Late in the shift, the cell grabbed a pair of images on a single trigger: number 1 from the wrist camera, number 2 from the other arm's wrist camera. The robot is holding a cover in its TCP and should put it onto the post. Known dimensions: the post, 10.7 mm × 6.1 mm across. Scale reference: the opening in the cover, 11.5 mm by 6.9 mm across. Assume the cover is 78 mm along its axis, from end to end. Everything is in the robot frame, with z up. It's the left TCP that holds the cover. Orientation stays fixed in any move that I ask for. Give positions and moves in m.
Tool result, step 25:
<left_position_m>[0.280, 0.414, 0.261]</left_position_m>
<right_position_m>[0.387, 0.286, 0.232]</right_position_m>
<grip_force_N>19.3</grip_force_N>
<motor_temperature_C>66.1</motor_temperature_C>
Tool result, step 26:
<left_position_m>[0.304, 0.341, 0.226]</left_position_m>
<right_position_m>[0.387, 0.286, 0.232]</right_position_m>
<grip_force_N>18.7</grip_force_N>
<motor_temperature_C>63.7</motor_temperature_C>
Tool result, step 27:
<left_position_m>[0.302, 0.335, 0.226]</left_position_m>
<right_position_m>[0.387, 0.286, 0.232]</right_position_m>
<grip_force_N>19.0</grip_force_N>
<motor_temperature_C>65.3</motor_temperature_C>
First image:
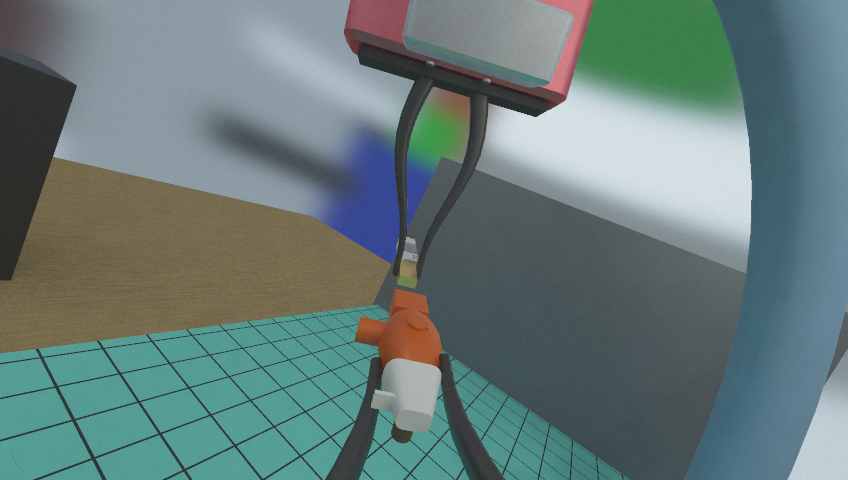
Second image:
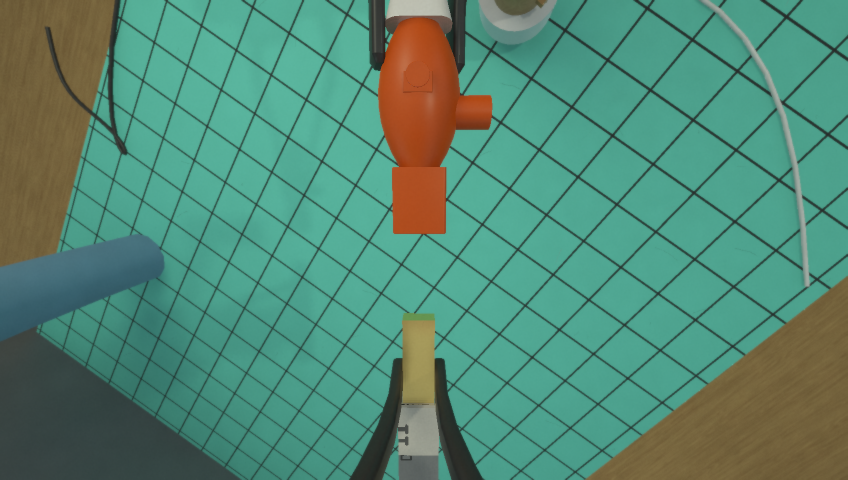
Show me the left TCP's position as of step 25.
[0.280, 0.414, 0.261]

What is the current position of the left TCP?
[0.302, 0.335, 0.226]

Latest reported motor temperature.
65.3 C
